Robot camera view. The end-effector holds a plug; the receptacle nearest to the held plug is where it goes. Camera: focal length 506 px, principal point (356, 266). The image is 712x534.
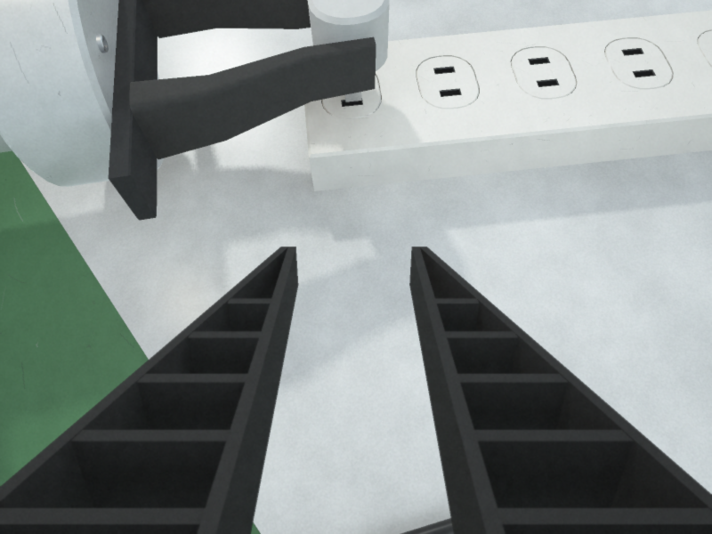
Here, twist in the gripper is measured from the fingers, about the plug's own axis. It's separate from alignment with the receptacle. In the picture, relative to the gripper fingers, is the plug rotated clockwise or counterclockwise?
It's rotated clockwise.
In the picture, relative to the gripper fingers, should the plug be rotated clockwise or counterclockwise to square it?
It should be rotated counterclockwise.
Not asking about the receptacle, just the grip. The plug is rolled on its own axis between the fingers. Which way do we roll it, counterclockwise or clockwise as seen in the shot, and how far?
Counterclockwise, 4.1°
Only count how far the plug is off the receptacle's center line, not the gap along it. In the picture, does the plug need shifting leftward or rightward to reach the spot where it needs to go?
It needs shifting leftward.
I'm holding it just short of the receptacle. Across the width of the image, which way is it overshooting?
To the right.
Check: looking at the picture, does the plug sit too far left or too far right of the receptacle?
Too far right
